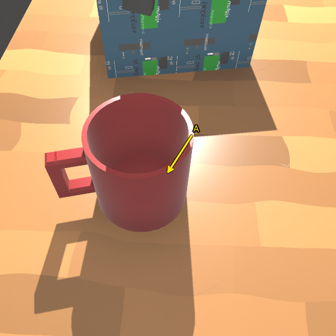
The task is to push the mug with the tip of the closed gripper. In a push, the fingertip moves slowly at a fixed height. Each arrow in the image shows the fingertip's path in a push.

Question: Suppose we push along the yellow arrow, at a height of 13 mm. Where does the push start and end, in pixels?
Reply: From [191, 135] to [168, 171]

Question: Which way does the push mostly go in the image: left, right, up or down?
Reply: down

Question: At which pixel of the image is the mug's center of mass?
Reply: [132, 170]

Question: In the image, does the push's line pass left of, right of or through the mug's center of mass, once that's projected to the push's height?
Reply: Right of it

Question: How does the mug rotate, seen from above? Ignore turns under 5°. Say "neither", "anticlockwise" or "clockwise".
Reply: clockwise
